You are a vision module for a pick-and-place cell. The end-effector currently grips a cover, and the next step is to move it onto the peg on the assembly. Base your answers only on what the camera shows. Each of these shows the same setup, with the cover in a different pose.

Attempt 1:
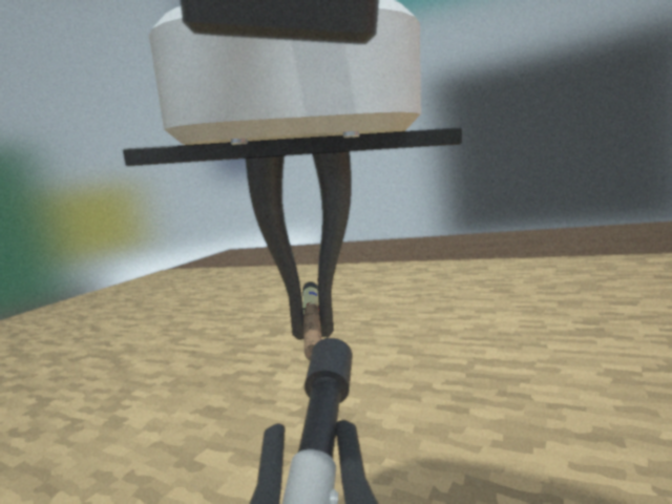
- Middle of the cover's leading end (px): (332, 353)
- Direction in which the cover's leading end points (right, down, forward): [0.10, -0.40, 0.91]

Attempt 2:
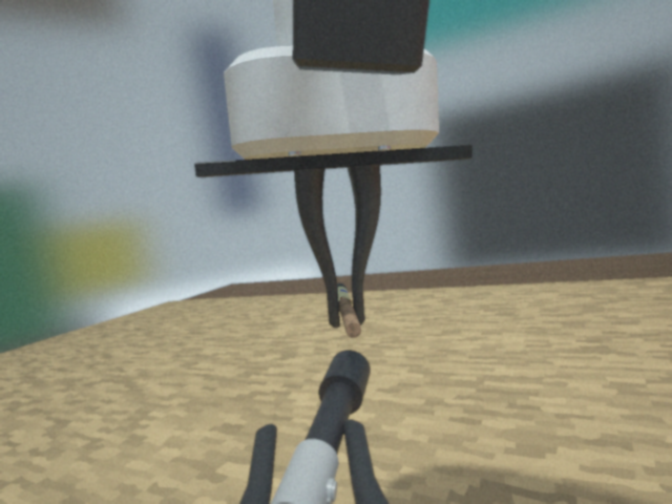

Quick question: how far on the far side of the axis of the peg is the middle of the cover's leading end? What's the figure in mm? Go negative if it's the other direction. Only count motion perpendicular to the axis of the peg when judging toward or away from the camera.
3
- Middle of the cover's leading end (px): (350, 367)
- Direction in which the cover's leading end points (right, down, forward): [0.23, -0.24, 0.94]

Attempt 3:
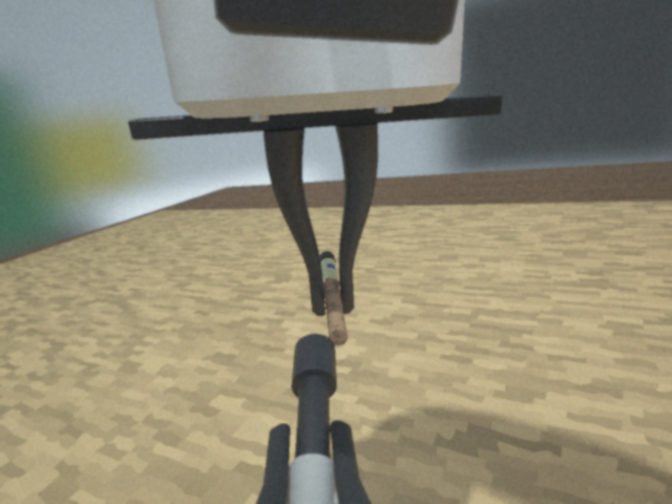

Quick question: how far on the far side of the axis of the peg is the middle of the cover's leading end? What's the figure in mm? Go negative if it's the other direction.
3
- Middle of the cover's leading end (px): (315, 349)
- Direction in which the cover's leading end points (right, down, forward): [-0.03, -0.46, 0.89]

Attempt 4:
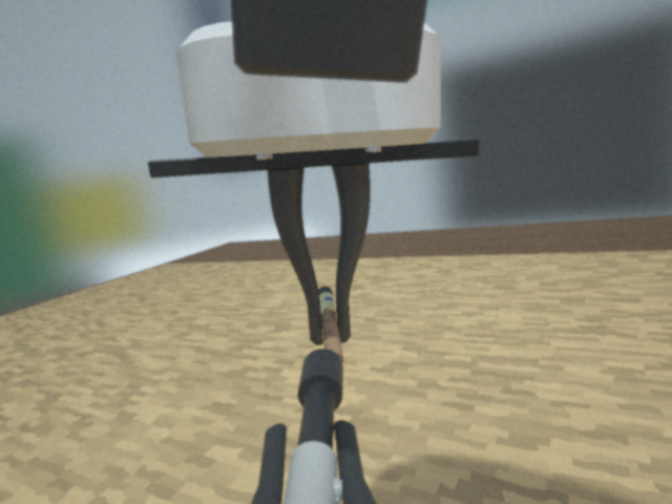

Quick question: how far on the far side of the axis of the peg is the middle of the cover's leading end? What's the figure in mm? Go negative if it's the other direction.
-1
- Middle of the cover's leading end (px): (322, 366)
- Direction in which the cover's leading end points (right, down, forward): [0.02, -0.26, 0.97]

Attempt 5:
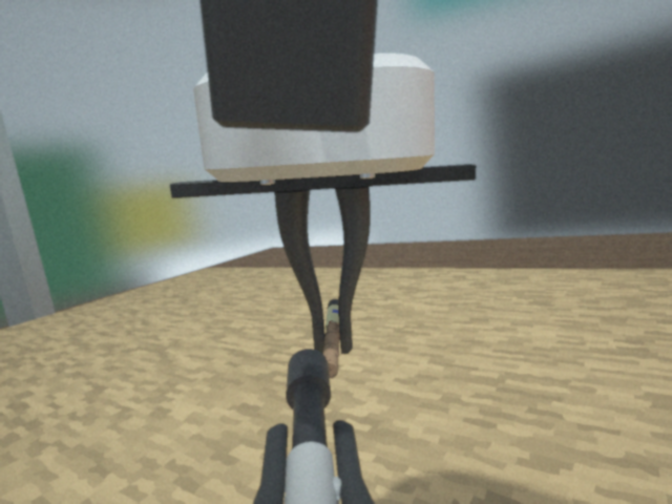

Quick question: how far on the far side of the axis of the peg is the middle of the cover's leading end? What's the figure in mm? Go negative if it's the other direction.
-8
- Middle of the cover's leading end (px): (307, 366)
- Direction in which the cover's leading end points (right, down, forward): [-0.08, -0.26, 0.96]

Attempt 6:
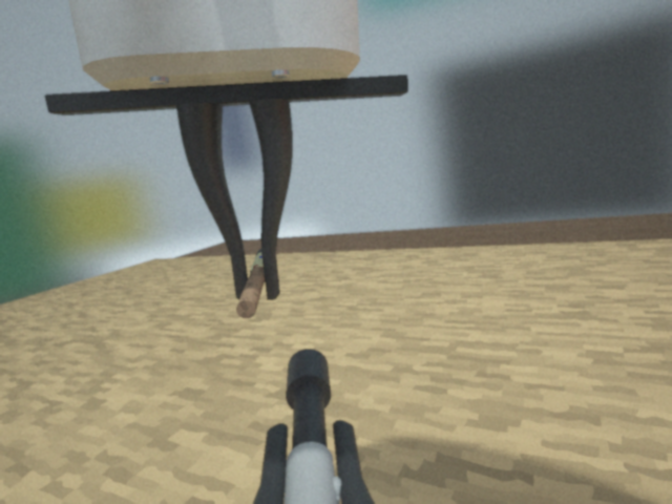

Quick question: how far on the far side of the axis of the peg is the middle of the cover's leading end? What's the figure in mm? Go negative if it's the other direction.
18
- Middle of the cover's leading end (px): (307, 366)
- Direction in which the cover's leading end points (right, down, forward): [-0.08, -0.26, 0.96]
